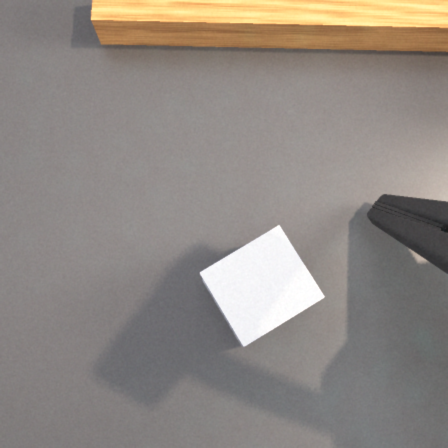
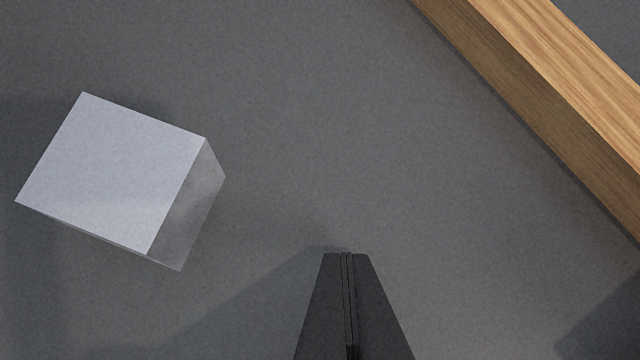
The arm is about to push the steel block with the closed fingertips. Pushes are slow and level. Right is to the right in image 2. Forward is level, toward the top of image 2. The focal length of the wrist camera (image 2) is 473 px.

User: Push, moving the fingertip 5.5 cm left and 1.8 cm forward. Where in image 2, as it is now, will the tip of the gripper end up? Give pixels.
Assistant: (166, 201)

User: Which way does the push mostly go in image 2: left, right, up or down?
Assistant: left

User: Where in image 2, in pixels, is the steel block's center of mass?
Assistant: (134, 187)

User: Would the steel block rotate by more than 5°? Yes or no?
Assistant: No
